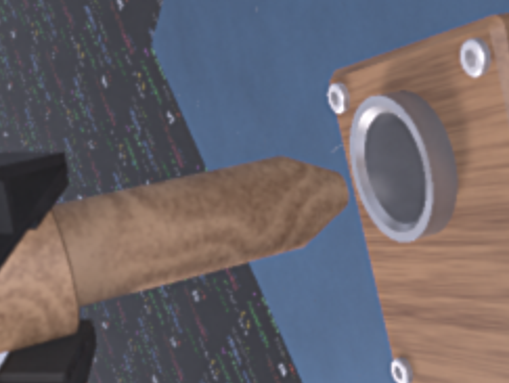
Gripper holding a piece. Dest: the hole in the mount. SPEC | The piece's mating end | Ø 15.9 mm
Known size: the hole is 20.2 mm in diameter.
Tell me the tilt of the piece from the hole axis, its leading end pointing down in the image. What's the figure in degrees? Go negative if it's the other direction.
+1
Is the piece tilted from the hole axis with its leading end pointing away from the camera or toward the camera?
Toward
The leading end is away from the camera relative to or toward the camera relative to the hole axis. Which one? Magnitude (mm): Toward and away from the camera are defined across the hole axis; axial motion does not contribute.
1.1 mm away
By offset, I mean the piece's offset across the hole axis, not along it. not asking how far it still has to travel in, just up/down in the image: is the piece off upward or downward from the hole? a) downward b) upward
a
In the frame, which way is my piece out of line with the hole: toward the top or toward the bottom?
bottom
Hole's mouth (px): [388, 170]
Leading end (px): [339, 190]
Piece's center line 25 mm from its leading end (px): [203, 223]
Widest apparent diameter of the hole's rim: 114 px
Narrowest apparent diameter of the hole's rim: 58 px
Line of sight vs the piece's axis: 64 degrees
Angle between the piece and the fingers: 59 degrees
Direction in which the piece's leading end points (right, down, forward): [0.85, -0.26, 0.46]
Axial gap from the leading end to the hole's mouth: 9.9 mm
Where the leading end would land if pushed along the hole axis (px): [387, 177]
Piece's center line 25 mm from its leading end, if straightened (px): [205, 224]
